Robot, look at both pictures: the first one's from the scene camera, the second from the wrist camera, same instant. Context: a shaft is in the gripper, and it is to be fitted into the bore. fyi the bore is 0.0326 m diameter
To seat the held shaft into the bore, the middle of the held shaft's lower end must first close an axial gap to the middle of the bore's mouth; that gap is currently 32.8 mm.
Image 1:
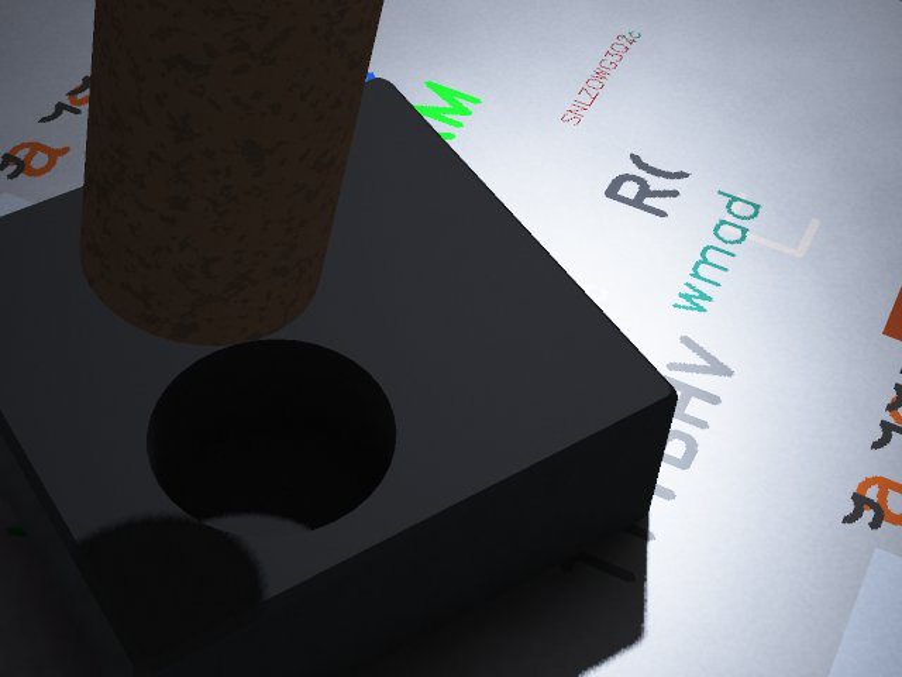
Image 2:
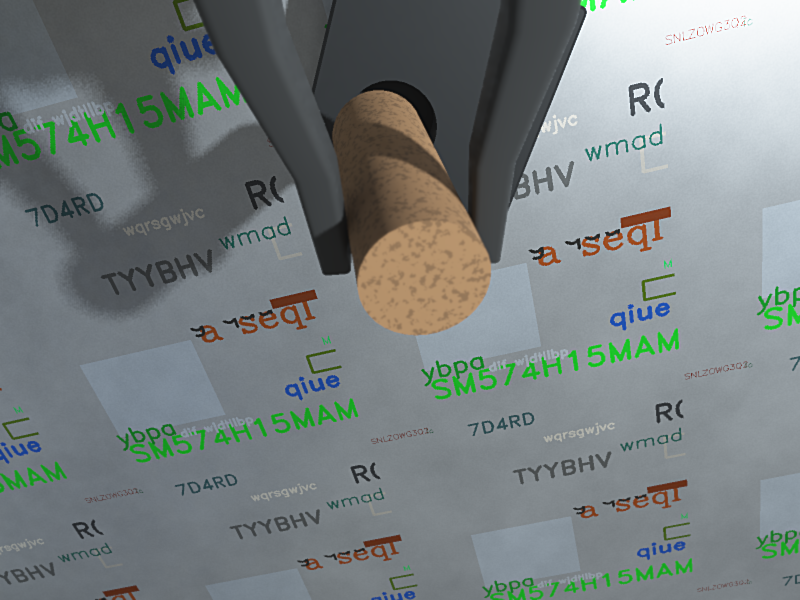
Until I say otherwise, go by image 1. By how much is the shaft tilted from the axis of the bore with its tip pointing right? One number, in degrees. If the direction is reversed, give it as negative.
-10

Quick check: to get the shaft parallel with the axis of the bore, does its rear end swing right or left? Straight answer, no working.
Left

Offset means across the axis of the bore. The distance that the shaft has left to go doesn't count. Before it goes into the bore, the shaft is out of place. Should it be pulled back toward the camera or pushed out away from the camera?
Pulled back

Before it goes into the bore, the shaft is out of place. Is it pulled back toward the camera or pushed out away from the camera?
Pushed out

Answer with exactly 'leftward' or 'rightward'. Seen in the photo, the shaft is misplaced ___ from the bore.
leftward

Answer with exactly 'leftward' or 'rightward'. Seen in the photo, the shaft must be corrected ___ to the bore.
rightward
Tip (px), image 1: (202,255)
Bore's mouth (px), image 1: (272,432)
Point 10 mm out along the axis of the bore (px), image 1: (269,384)
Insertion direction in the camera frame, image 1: [-0.05, 0.65, 0.76]
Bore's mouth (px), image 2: (390,128)
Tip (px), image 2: (377,135)
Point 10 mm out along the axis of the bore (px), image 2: (391,134)
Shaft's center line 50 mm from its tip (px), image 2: (401,208)
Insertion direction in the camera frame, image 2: [-0.02, -0.46, 0.89]
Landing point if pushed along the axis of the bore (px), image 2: (378,112)
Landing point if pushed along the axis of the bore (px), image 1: (220,429)

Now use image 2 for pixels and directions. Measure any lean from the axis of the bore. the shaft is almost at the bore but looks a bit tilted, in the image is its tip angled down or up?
its tip is angled up.

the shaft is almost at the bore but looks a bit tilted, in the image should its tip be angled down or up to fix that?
its tip should be angled down.
